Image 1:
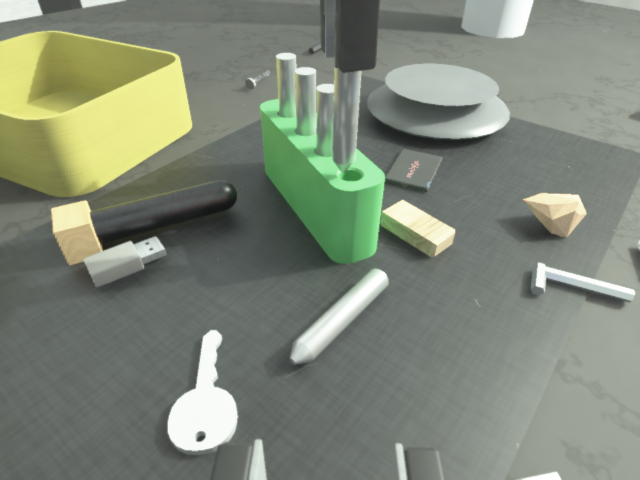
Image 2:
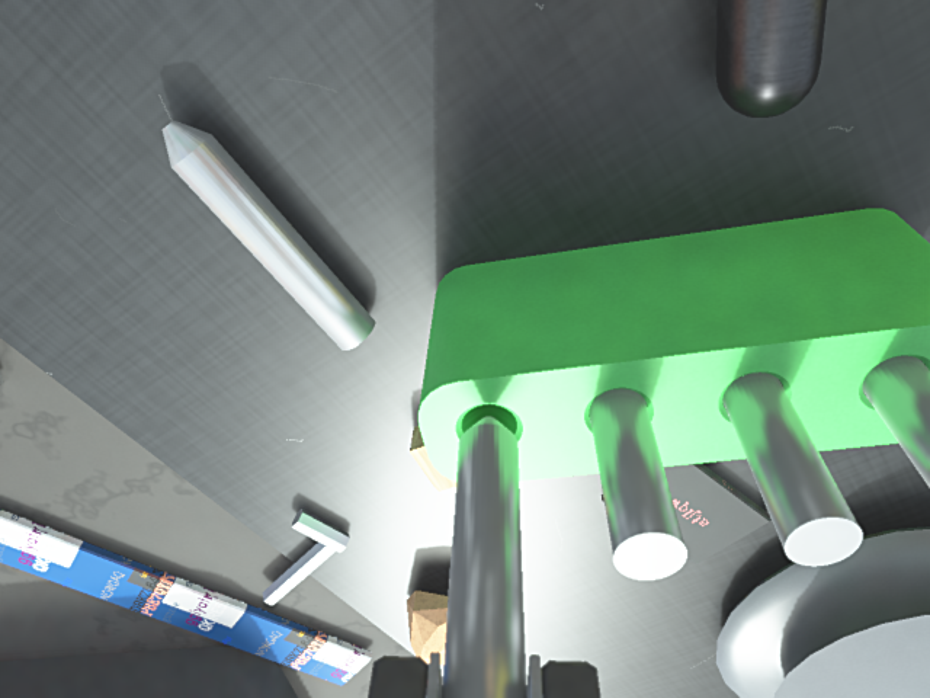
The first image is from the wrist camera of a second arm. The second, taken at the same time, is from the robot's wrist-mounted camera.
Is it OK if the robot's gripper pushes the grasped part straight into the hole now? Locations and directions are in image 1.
Not yet. Shift the grasped part 3 mm right and 1 mm away from the camera. Then slide it straight in.
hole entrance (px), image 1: x=350, y=174
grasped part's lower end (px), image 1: x=343, y=170
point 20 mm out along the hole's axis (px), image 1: x=352, y=134
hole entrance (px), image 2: x=489, y=429
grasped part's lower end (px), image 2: x=488, y=422
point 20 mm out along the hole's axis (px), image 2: x=488, y=511
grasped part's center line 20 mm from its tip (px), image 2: x=487, y=506
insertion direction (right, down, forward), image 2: [0.03, -0.57, 0.82]
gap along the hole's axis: 2 mm
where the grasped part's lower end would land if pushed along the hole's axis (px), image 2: x=488, y=413
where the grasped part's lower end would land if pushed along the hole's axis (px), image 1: x=342, y=175
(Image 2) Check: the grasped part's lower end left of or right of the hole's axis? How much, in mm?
0 mm
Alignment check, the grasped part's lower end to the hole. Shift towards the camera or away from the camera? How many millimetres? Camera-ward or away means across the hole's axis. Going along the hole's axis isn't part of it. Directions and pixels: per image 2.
4 mm away
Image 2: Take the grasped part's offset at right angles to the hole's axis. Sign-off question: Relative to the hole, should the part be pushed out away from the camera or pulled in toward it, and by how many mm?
Out away from the camera, 4 mm
